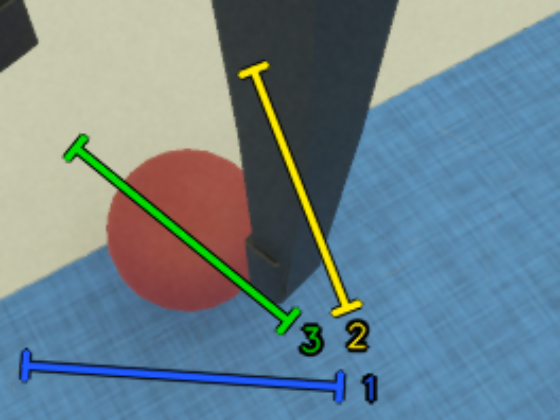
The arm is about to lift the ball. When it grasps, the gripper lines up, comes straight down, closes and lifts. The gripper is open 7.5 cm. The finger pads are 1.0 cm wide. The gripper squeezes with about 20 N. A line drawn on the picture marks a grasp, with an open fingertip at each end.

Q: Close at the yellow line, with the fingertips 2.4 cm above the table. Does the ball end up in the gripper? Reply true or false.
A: false
